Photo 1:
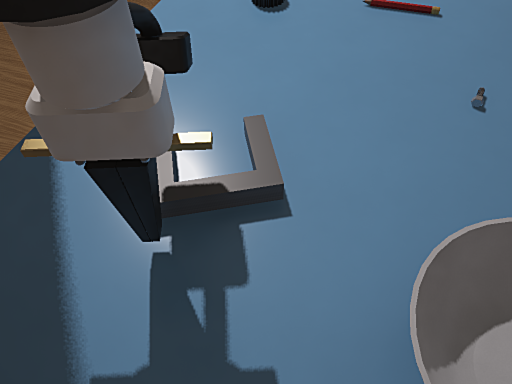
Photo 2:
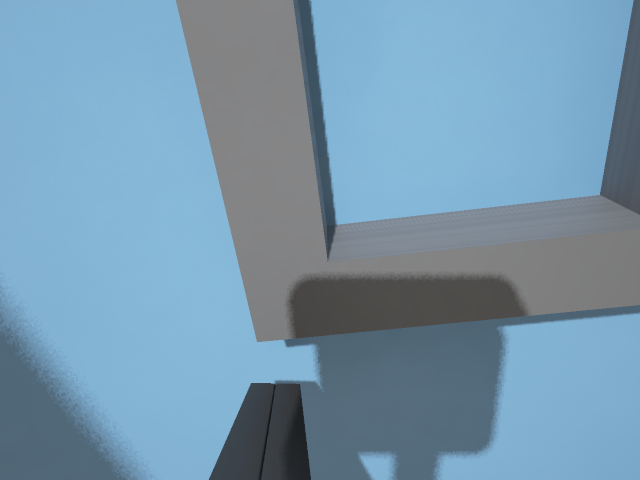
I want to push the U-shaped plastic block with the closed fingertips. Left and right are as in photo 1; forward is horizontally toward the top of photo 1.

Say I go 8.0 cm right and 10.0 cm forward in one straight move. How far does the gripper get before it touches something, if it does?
About 2.4 cm
